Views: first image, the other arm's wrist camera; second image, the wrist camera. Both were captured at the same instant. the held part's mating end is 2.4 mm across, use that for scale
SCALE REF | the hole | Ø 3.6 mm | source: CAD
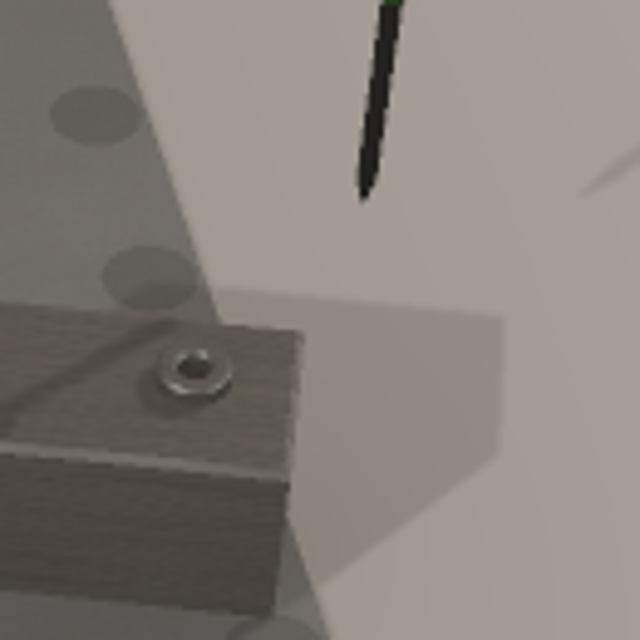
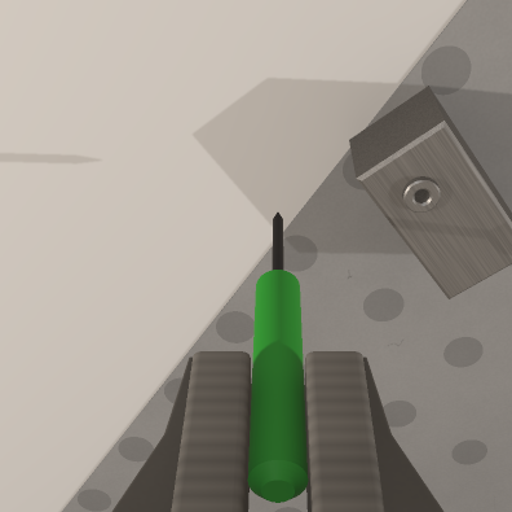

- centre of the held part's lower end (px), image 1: [363, 203]
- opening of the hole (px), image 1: [194, 364]
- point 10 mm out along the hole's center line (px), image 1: [200, 295]
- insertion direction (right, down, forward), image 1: [-0.03, 0.56, 0.83]
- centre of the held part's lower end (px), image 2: [277, 212]
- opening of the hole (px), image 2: [422, 197]
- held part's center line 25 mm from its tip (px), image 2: [277, 271]
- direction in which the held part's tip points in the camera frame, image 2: [0.00, -0.58, 0.82]
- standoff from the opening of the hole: 0.1 mm
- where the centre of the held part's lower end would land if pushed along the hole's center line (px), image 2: [277, 212]
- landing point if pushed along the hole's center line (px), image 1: [363, 204]
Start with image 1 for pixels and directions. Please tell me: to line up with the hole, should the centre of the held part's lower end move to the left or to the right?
left
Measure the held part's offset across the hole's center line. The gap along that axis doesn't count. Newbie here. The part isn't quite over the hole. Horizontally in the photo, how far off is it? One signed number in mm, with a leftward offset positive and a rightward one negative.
-16.7 mm
